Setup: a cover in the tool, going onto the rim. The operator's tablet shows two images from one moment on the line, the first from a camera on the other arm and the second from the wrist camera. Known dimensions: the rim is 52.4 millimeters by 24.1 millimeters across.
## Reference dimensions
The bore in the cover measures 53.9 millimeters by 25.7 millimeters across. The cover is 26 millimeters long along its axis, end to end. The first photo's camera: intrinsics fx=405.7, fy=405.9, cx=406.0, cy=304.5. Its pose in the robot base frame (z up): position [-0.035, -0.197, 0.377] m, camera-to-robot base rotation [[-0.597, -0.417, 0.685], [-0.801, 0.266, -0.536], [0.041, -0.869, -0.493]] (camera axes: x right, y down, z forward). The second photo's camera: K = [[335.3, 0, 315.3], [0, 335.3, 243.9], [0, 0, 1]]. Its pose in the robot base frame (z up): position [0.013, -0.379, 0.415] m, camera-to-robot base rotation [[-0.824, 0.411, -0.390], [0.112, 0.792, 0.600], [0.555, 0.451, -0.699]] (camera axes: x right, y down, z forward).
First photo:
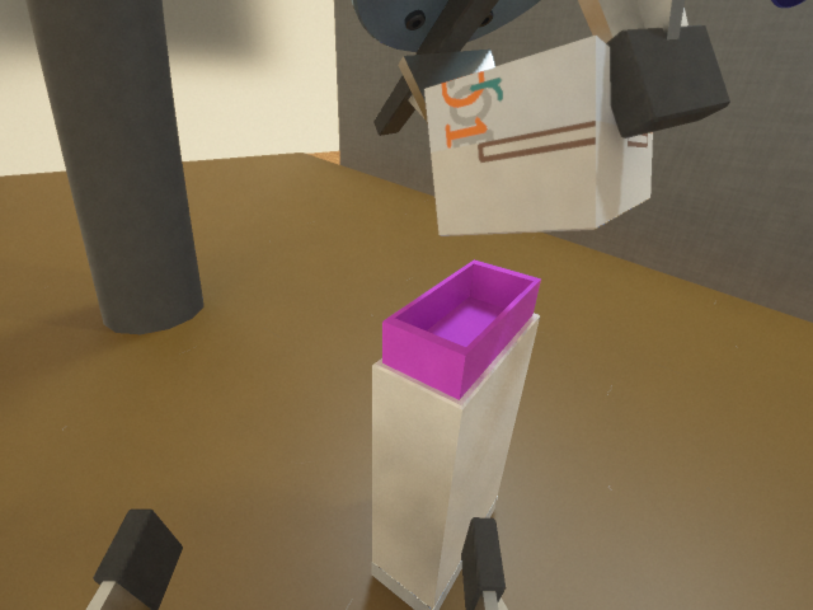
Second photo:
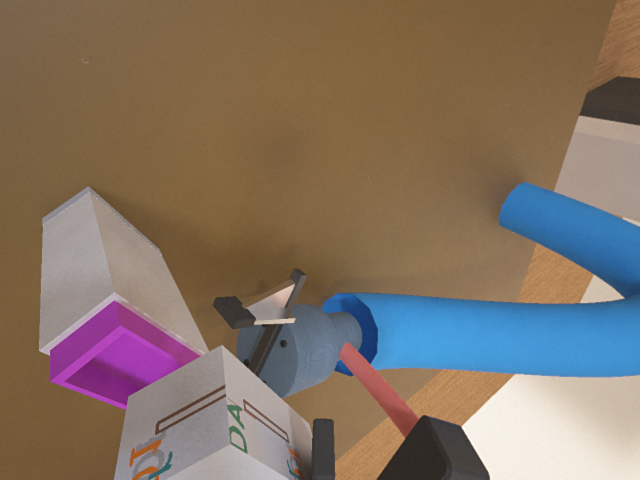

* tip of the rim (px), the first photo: (470, 297)
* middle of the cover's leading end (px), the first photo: (559, 214)
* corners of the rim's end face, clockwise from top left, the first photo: (382, 321), (474, 259), (541, 279), (465, 355)
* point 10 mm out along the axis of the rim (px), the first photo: (474, 266)
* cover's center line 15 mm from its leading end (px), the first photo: (558, 143)
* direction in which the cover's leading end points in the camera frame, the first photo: [0.12, 0.96, 0.26]
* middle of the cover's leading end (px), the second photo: (233, 411)
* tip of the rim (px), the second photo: (148, 382)
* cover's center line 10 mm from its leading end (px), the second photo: (236, 443)
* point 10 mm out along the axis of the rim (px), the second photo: (154, 404)
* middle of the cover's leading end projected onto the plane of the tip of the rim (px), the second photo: (202, 347)
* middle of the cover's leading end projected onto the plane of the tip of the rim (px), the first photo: (533, 328)

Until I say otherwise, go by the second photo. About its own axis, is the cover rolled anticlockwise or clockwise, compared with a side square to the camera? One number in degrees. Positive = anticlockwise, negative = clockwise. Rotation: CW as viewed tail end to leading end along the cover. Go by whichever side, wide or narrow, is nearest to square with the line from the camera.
29

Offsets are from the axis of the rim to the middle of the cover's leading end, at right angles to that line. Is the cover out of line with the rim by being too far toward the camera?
Yes

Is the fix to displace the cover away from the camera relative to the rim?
Yes

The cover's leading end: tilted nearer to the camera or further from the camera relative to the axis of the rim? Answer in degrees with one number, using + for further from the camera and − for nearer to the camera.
-1

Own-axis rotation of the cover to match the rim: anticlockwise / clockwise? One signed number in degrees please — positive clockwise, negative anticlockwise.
-1

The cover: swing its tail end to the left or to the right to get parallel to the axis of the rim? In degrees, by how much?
17° right

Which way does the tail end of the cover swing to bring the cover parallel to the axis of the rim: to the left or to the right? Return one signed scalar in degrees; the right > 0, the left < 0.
17

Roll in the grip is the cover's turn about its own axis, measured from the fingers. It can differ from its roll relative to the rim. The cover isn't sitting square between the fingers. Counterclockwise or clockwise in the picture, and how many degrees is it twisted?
Counterclockwise, 26°

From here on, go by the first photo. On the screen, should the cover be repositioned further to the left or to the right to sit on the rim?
It should be repositioned further to the left.

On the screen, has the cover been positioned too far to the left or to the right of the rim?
It has been positioned too far to the right.

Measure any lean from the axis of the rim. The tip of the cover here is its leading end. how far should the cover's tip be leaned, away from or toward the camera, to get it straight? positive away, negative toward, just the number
+11°

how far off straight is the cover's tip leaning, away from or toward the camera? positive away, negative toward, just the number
-11°
